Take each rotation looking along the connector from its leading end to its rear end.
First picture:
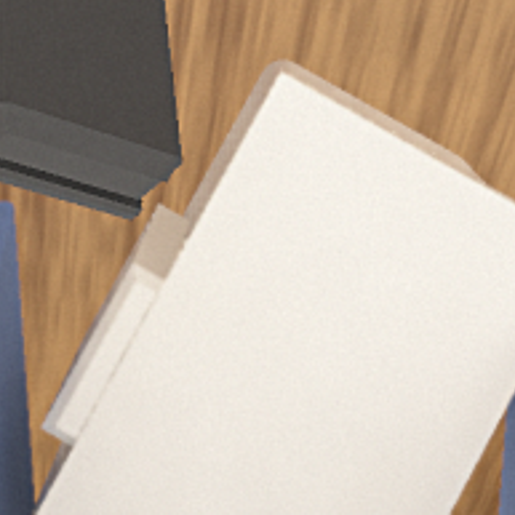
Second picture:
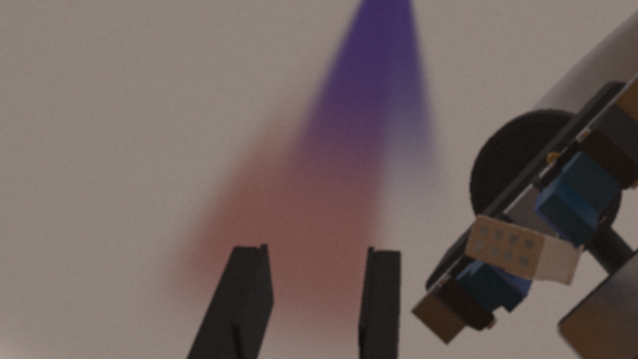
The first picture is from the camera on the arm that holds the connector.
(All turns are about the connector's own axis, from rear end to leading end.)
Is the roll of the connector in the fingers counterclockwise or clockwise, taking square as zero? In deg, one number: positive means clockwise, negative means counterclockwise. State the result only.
-29
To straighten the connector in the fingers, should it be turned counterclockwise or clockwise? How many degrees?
29° clockwise
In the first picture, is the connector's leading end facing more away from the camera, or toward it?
Away
